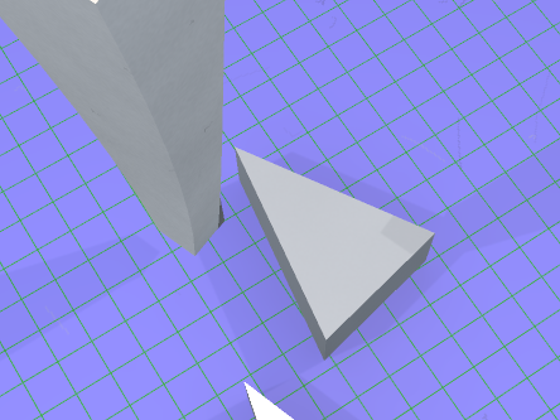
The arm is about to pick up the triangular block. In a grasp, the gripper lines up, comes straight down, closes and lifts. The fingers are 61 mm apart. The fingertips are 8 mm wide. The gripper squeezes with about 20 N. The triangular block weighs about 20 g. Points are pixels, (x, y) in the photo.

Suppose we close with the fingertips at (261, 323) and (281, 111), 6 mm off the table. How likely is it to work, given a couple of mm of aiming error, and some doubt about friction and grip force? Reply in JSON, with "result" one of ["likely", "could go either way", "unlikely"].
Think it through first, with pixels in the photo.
Way in: clear.
The fingers overlap it by 16 mm from their tips.
Width at the pads: 23 mm
Once gripped, the pads press on it about 20° from head-on.
Weight: about 20 g
Center of mass: (330, 252), 19 mm horizontally from the middle of where it's gripped
The pads can hold that.
Answer: {"result": "likely"}
